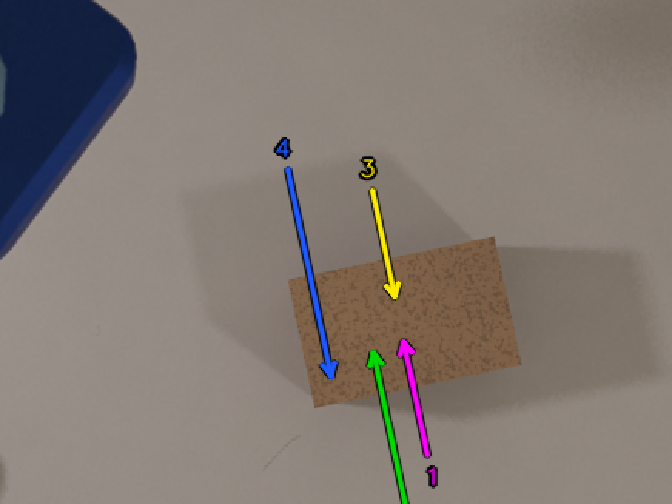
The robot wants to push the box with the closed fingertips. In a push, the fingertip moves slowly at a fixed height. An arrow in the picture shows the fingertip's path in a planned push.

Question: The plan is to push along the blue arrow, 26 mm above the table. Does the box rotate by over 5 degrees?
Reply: Yes
